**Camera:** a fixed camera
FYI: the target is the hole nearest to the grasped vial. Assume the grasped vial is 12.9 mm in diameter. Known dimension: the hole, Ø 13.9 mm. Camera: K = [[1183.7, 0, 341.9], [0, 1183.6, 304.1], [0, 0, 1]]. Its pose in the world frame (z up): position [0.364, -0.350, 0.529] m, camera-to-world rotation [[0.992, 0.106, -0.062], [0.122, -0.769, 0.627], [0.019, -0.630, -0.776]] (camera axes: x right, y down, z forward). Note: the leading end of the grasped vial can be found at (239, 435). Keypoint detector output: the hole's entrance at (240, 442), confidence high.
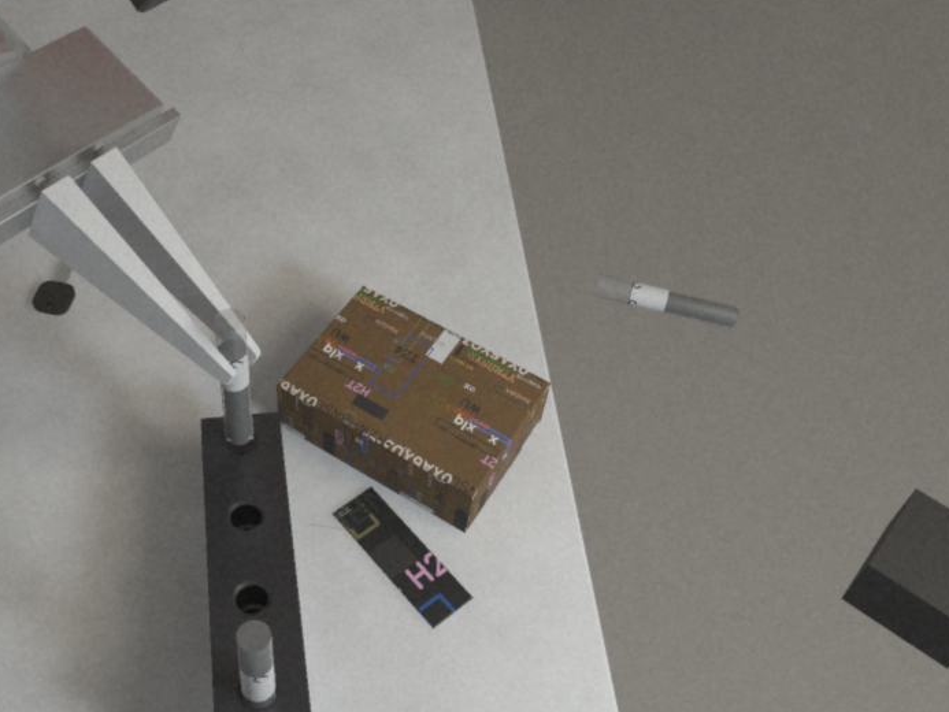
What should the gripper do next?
It's lined up and straight, so push it straight in.
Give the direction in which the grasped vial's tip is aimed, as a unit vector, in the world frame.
[0.02, -0.10, -0.99]
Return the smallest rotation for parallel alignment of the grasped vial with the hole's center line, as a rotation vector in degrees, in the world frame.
[0, 0, 0]
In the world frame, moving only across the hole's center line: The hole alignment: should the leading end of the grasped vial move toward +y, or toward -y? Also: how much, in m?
0.000 m
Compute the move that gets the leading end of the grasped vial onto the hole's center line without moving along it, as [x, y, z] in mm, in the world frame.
[0.1, 0.0, 0.0]
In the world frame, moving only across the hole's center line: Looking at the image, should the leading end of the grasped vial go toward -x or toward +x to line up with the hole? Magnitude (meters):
0.000 m
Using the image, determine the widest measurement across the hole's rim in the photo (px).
30
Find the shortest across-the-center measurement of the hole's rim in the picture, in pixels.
23
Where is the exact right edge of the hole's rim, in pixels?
(255, 440)
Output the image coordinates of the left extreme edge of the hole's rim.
(225, 443)
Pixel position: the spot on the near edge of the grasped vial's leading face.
(240, 444)
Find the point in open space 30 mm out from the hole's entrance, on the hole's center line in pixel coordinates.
(236, 400)
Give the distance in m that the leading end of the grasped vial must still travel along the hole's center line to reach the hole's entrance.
0.005 m
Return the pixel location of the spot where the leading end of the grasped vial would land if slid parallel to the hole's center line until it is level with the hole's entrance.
(240, 442)
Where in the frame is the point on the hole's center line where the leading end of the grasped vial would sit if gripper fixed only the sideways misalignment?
(239, 435)
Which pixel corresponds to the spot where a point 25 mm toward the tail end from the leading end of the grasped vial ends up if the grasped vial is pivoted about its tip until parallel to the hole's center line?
(236, 399)
